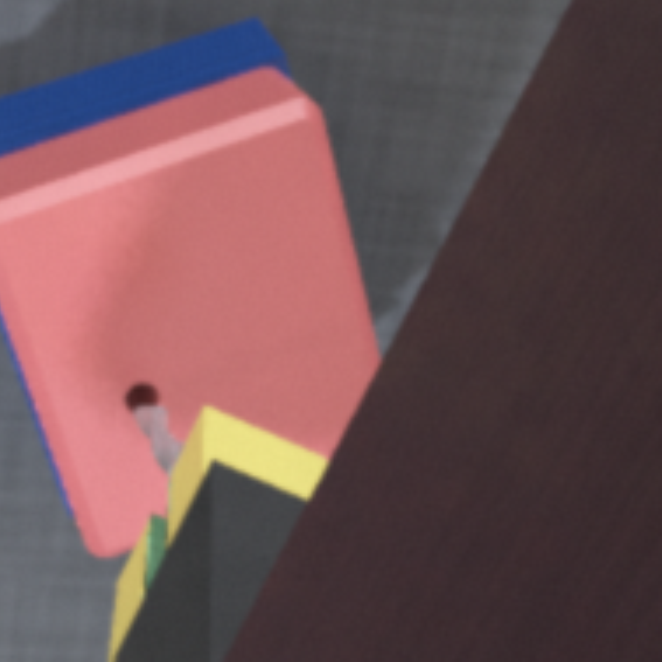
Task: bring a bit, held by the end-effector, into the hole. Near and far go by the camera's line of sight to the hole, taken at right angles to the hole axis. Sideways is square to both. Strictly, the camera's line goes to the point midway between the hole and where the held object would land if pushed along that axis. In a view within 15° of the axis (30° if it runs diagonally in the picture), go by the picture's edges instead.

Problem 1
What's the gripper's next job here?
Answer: It's lined up and straight, so push it straight in.
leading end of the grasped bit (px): (149, 412)
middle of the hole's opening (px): (142, 399)
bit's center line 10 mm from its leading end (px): (169, 449)
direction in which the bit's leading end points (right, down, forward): [-0.24, -0.47, 0.85]
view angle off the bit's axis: 27°
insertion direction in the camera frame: [-0.24, -0.47, 0.85]
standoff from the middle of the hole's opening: 4.0 mm
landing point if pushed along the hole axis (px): (142, 398)
